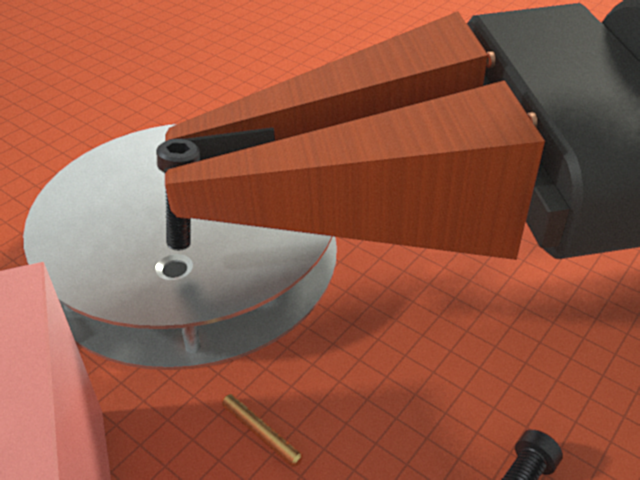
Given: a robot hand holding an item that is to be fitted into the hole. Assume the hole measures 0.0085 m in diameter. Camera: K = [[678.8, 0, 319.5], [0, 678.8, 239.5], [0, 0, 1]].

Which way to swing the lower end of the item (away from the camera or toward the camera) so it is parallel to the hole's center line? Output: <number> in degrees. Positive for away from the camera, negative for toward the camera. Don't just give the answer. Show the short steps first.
If it were straight, the item would be seen about 48° from end-on
It's seen about 52° from end-on
Its top leans 52 - 48 = 4° away from the camera, so its lower end points toward the camera
Answer: 4
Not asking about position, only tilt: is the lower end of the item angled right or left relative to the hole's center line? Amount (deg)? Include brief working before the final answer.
Lower end at x=178, y=243
30 mm back along its center line: x=178, y=163
If it were straight, that would be at x=163, y=168
The difference has a component of 15.0 px right
At about 3.48 px/mm, that's 15.0 / 3.48 = 4.3 mm
Its top leans asin(4.3 / 30) = 8° that way, so its lower end points left
Answer: Left, 8°
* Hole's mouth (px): x=174, y=266
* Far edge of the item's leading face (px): x=177, y=236
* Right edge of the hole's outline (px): x=187, y=264
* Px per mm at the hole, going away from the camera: 2.1
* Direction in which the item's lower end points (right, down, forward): [-0.12, 0.79, 0.60]
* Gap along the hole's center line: 10.4 mm
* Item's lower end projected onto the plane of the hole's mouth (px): x=183, y=266
